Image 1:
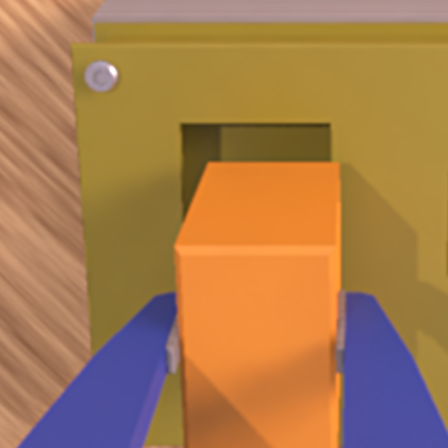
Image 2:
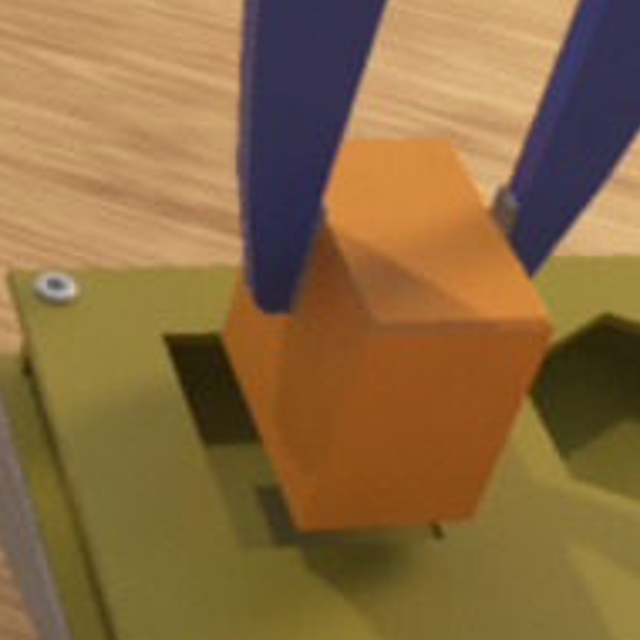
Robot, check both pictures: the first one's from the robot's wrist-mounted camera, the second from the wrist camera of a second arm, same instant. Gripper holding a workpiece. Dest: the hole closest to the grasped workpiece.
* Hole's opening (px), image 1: (257,225)
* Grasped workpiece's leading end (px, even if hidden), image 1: (276,252)
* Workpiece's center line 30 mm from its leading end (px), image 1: (260,344)
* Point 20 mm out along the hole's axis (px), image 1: (245,278)
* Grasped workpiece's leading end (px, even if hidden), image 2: (340,430)
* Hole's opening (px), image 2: (297,432)
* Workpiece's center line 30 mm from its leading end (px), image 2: (403,252)
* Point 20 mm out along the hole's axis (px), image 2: (336,319)
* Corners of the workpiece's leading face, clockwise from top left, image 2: (227,345), (375,340), (459,520), (301,529)
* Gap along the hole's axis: 3.8 mm
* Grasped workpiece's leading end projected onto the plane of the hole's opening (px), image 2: (332,451)
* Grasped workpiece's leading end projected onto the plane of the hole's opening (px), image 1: (278,243)
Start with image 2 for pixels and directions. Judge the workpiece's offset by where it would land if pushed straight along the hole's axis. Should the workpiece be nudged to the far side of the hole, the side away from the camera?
Yes
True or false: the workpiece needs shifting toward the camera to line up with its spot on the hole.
False
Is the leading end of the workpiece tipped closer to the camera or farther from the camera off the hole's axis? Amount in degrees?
0°
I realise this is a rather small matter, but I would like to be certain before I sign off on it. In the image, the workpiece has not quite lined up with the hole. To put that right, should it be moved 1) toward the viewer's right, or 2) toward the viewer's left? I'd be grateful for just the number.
2
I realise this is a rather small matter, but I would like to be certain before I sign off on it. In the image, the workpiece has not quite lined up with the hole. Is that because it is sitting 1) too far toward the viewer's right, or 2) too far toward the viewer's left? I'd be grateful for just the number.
1
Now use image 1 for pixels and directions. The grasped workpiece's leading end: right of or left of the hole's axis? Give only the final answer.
Right
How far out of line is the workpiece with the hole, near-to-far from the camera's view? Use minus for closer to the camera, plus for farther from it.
+2.8 mm
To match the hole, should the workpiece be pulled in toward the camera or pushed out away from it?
Pulled in
